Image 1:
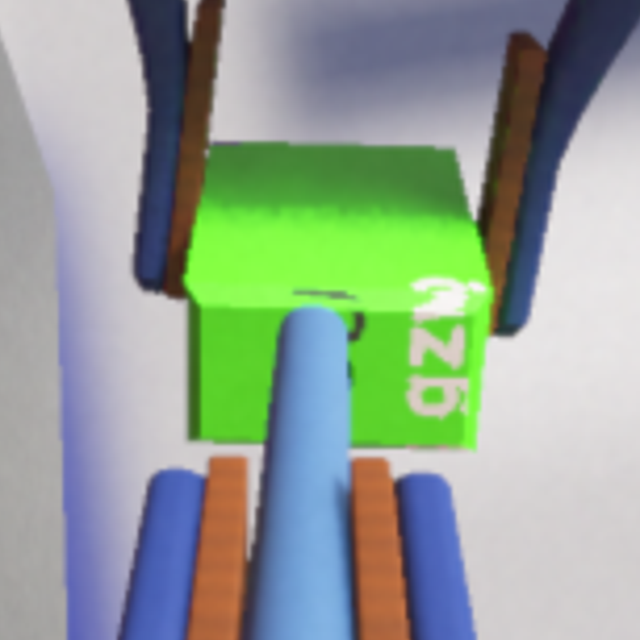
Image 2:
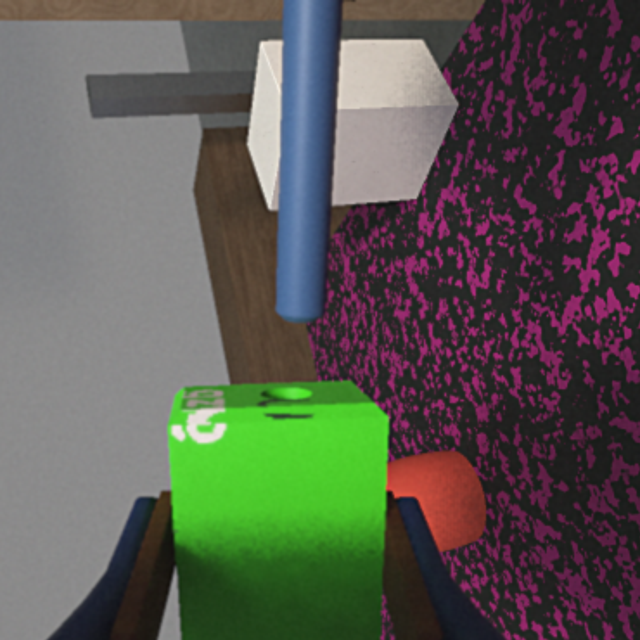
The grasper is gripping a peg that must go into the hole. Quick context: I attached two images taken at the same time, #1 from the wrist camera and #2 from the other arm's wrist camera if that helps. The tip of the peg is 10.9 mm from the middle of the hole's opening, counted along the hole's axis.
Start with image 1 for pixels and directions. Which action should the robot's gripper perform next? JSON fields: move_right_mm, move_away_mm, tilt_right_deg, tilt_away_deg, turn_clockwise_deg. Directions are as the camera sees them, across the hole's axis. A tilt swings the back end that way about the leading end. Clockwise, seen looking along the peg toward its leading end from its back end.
{"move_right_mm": 0.2, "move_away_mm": 9.8, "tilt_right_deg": 1, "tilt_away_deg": 8, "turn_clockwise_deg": 0}
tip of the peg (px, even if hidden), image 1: [312, 335]
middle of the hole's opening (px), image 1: [315, 376]
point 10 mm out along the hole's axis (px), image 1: [315, 435]
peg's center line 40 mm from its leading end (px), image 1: [300, 575]
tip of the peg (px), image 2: [300, 318]
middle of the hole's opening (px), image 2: [286, 393]
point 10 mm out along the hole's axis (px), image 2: [285, 317]
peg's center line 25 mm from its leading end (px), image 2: [310, 63]
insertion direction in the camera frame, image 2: [0.01, 0.97, 0.26]
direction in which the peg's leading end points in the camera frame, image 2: [-0.02, 0.92, 0.39]
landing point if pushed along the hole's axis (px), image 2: [301, 412]
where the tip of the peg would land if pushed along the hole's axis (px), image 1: [312, 276]

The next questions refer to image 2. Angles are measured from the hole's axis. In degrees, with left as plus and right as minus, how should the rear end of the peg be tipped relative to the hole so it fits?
+2°

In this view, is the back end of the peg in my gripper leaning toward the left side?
No
